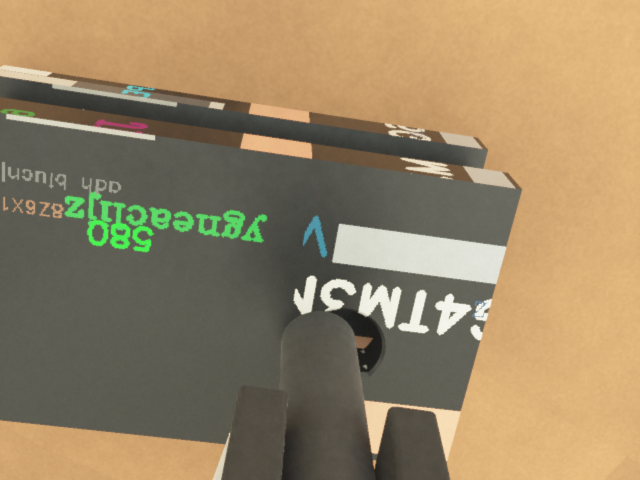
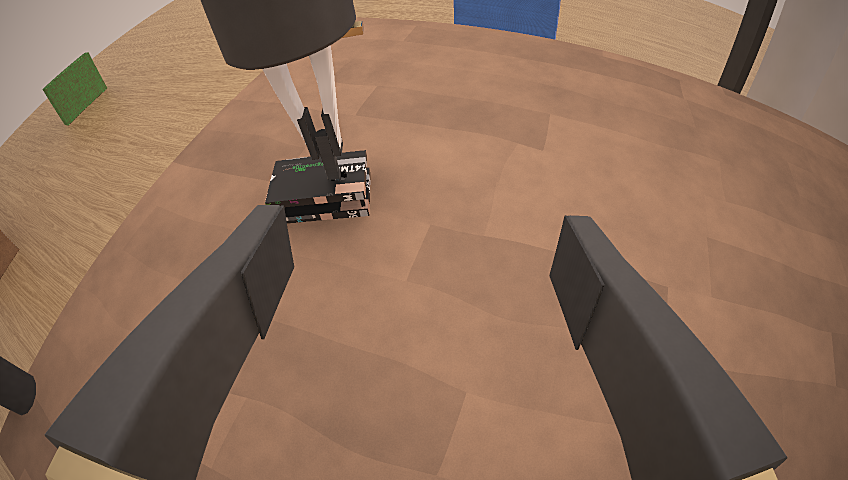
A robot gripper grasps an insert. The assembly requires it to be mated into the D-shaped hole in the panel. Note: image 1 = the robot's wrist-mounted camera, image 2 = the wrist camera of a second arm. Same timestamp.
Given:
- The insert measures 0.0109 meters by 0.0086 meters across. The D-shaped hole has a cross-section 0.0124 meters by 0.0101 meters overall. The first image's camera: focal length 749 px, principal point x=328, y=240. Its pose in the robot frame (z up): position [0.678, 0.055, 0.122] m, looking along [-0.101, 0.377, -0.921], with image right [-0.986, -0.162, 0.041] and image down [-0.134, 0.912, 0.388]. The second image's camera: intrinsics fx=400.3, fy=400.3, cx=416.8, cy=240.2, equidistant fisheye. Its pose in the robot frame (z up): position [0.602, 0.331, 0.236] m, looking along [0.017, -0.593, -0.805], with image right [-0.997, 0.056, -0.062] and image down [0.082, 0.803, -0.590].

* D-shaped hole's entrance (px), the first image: x=340, y=348
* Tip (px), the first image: x=318, y=343
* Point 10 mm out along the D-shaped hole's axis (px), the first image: x=344, y=386
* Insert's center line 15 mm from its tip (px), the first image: x=321, y=404
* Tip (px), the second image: x=334, y=176
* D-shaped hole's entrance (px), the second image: x=338, y=176
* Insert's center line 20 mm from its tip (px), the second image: x=328, y=157
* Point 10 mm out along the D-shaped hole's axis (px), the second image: x=335, y=167
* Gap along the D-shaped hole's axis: 0 mm
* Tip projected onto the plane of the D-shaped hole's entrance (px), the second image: x=334, y=176
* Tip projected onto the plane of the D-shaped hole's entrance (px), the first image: x=318, y=343
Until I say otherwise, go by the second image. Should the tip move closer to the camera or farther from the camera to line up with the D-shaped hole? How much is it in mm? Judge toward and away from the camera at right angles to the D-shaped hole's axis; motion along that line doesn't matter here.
1 mm closer
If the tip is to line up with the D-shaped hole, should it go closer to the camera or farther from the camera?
Closer
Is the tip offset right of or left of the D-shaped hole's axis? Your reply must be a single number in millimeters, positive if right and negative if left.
-3
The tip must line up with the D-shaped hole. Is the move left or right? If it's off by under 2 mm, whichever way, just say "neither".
Right
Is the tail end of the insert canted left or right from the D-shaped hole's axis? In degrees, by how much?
0.0°
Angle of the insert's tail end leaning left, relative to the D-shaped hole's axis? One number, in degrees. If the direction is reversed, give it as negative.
0.0
